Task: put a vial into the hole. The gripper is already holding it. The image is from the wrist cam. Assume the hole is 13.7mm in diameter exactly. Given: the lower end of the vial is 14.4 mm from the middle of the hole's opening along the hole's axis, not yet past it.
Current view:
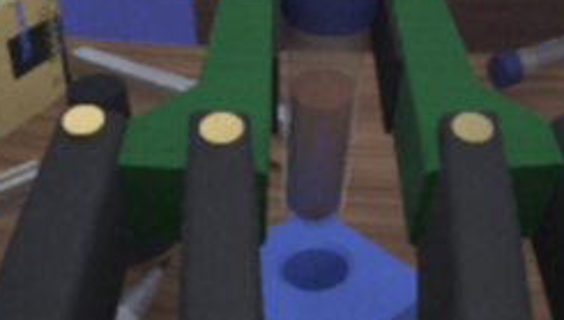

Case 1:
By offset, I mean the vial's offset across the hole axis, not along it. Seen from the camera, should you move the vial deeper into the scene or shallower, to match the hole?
Shallower
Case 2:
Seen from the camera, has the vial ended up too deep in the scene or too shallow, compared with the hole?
Too deep
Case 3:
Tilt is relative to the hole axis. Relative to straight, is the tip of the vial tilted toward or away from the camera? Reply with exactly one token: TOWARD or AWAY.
AWAY
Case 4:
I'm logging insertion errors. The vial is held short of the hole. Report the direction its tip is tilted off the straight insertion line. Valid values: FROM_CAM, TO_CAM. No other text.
FROM_CAM
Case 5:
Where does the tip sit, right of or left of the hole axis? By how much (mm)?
0.1 mm left
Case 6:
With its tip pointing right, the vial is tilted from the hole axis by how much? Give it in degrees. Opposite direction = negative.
-4
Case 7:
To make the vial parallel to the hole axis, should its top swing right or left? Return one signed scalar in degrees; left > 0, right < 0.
4
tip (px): (312, 204)
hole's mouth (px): (314, 264)
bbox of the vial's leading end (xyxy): [284, 183, 340, 226]
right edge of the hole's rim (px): (347, 262)
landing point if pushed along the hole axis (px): (314, 256)
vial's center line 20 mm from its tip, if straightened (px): (309, 120)
